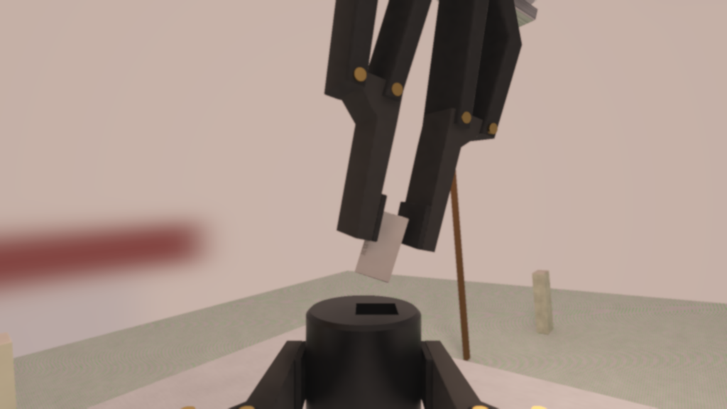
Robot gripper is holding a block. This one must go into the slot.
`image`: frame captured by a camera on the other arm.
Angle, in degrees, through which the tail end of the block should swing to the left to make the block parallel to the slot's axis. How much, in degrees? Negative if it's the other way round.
17
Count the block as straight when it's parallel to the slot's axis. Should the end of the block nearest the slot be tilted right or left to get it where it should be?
right
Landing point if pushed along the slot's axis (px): [371, 303]
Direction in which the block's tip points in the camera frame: [-0.30, 0.95, 0.00]
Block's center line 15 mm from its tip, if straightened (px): [371, 238]
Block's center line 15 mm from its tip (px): [382, 239]
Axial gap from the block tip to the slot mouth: 12.2 mm
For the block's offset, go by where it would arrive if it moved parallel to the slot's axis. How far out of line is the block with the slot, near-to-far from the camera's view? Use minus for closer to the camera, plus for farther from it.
+7.1 mm
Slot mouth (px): [376, 308]
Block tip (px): [371, 274]
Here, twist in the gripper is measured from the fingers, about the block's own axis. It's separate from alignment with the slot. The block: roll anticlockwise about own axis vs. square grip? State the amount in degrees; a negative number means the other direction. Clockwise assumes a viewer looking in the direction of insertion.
-29
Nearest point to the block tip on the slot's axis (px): [376, 277]
